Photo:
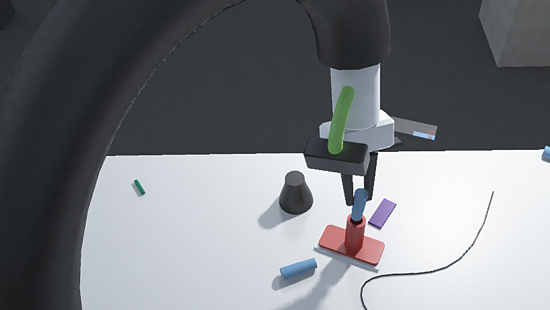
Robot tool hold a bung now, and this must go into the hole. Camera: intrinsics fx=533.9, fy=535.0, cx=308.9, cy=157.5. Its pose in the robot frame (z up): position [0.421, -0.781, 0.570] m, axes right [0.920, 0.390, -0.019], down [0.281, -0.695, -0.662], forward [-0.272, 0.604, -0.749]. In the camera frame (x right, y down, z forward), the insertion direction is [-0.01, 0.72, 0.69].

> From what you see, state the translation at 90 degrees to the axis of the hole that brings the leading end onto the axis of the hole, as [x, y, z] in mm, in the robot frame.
[0.9, -1.2, 0.1]
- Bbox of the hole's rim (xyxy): [349, 214, 362, 225]
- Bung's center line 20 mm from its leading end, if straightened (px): (357, 205)
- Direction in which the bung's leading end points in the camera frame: [-0.07, 0.69, 0.72]
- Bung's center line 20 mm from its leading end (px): (358, 206)
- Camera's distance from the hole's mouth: 63.2 cm
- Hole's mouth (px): (356, 219)
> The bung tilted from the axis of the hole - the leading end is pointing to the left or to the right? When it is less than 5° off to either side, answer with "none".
none
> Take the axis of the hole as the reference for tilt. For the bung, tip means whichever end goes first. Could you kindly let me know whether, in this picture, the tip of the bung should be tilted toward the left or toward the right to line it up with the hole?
The tip should be tilted toward the right.
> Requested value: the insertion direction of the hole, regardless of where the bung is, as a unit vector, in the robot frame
[0.00, -0.09, -1.00]
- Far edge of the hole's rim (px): (357, 214)
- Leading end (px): (356, 216)
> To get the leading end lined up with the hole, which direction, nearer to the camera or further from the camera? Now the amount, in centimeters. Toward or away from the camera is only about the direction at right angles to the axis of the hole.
0.14 cm nearer
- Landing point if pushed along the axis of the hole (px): (356, 218)
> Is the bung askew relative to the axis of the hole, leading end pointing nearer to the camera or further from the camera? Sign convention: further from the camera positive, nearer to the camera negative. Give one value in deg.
1.7
